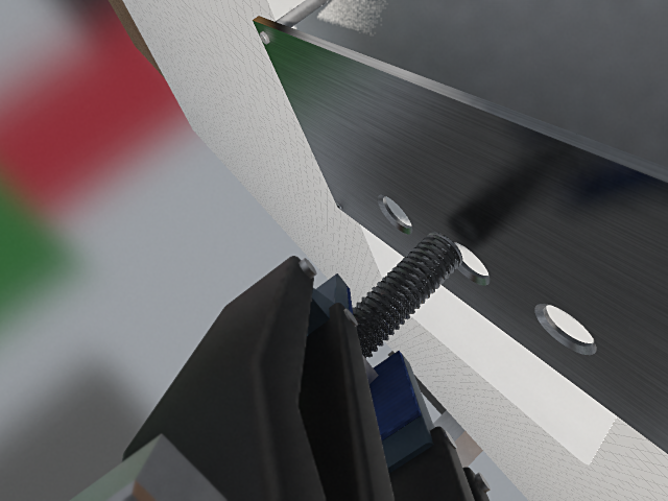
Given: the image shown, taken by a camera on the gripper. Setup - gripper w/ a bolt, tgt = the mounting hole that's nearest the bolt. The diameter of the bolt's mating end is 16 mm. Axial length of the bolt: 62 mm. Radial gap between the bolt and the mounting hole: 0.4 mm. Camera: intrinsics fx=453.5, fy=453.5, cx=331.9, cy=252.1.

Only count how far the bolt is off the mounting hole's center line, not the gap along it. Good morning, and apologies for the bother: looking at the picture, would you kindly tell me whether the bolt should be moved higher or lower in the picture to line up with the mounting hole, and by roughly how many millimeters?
Lower, by 9 mm

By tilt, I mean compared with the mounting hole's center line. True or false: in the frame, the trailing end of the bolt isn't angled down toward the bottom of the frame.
False

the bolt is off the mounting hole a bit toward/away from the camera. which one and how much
toward, 6 mm

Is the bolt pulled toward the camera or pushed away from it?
pulled

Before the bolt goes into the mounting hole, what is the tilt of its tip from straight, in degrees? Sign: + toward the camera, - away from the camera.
-6.0°
